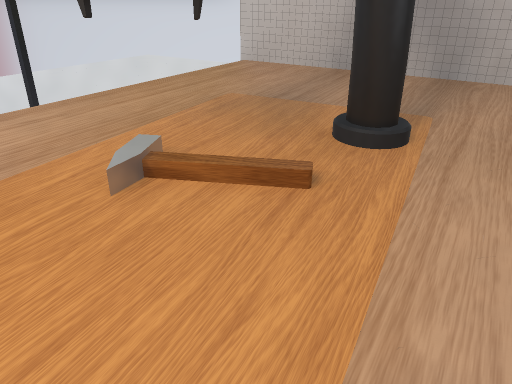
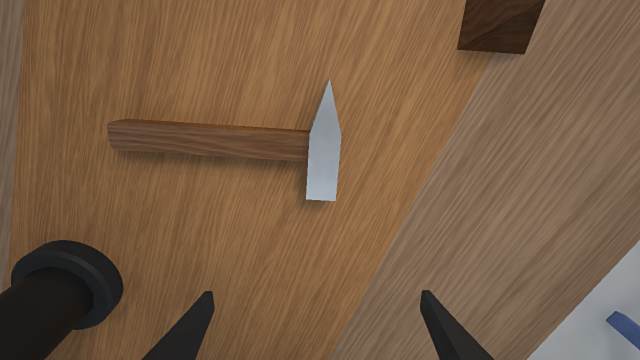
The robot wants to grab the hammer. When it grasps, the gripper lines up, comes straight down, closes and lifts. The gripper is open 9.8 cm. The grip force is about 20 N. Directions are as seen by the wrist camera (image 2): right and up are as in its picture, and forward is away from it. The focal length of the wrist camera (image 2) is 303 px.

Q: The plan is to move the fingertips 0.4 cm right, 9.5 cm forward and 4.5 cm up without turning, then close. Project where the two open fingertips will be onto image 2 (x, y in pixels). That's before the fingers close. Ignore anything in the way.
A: [260, 194] and [385, 194]

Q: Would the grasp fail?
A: Yes.
